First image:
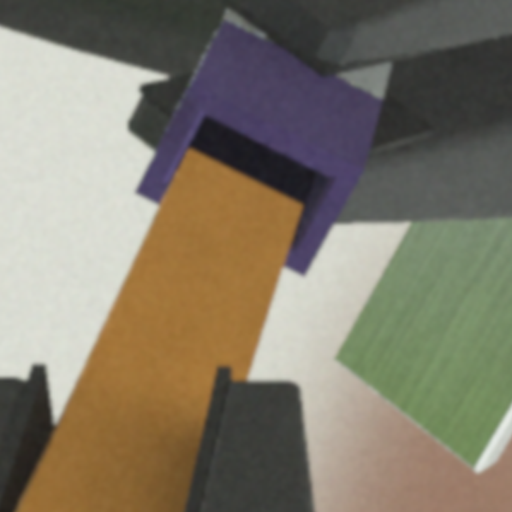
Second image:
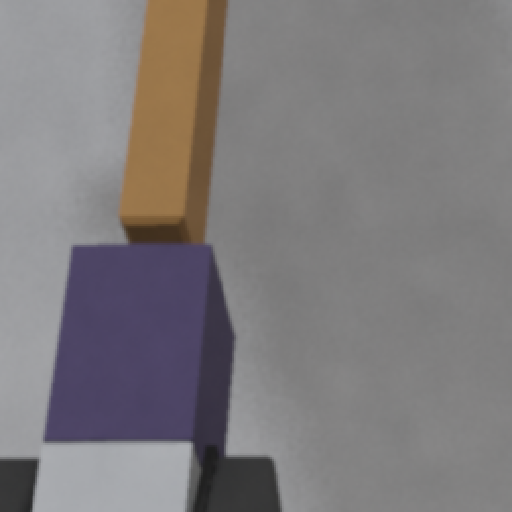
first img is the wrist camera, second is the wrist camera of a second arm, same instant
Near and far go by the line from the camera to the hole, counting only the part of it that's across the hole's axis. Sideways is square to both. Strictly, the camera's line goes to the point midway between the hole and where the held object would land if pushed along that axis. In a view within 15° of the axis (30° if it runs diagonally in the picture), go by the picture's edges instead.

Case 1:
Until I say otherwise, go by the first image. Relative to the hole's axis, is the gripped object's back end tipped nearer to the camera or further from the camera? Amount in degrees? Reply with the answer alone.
0.0°
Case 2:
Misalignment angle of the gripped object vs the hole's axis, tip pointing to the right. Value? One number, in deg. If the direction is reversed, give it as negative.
0.0
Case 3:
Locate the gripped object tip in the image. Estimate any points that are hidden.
[232, 201]
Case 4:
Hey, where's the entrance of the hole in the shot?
[248, 181]
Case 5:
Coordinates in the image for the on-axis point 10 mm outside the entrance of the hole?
[225, 242]
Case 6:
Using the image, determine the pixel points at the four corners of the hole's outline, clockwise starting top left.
[203, 115], [329, 179], [293, 246], [167, 183]
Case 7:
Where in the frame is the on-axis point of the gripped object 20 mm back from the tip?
[178, 339]
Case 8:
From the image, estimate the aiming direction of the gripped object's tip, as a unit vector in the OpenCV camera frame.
[0.01, -0.30, 0.96]
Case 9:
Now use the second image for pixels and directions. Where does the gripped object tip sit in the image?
[160, 252]
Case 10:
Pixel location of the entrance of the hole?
[157, 293]
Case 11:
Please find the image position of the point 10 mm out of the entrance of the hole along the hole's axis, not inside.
[171, 168]
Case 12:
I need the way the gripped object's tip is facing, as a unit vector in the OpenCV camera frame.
[0.00, 0.83, -0.56]
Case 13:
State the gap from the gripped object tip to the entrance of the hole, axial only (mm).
3
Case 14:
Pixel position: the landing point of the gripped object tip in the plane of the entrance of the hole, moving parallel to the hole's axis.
[155, 296]
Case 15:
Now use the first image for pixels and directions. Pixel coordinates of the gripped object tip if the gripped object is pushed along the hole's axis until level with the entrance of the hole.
[240, 180]
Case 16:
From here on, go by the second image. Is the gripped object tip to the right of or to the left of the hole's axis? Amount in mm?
0 mm
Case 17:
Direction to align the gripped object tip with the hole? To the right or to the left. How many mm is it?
0 mm
